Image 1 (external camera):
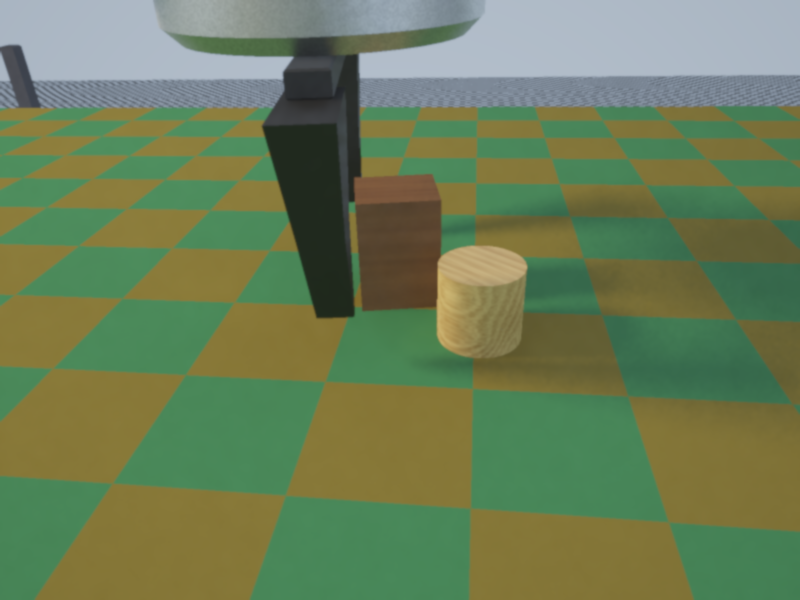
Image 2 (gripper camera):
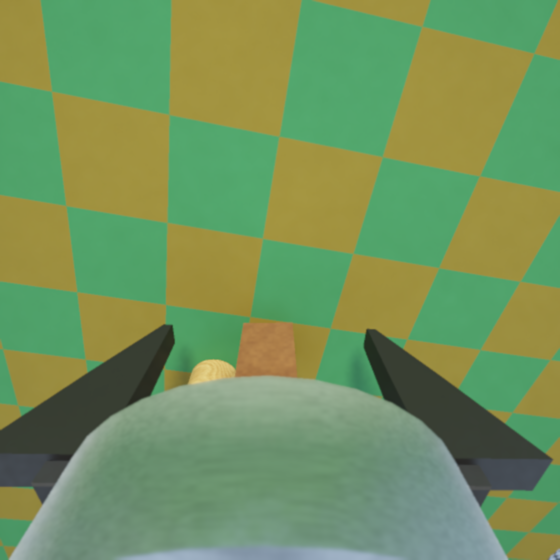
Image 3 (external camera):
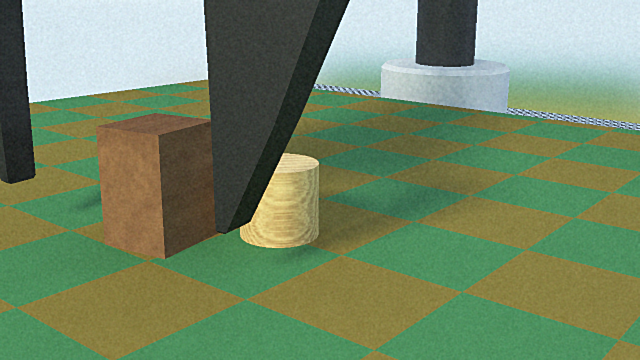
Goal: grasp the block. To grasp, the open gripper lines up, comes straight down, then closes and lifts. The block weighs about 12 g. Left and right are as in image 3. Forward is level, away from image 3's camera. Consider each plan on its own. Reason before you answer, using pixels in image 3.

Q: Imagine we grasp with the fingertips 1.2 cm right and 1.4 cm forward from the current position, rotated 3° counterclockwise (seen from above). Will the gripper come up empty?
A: Open fingertips: (71, 172) and (282, 210)
Their height above the table: 1.6 cm
Way in: clear.
The fingers overlap it by 2.0 cm from their tips.
Width at the pads: 2.2 cm
Once gripped, the pads press on it head-on.
Weight: about 12 g
Center of mass: (159, 182), 0.1 cm horizontally from the middle of where it's gripped
The pads can hold that.
Answer: No.

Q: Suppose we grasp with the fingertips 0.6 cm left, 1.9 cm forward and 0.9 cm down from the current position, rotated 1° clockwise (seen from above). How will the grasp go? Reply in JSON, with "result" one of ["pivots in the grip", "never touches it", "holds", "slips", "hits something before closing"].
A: Open fingertips: (31, 190) and (212, 235)
Their height above the table: 0.7 cm
Way in: clear.
The fingers overlap it by 2.9 cm from their tips.
Width at the pads: 2.3 cm
Once gripped, the pads press on it about 5° from head-on.
Weight: about 12 g
Center of mass: (159, 182), 0.4 cm horizontally from the middle of where it's gripped
The pads can hold that.
Answer: {"result": "holds"}

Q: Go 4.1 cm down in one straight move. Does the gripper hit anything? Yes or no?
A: Path of the gripper's tip: (115, 202) to (124, 335)
Height above the table: 1.6 cm to -2.5 cm
After 1.6 cm, a finger hits the table at (38, 227).
Answer: Yes
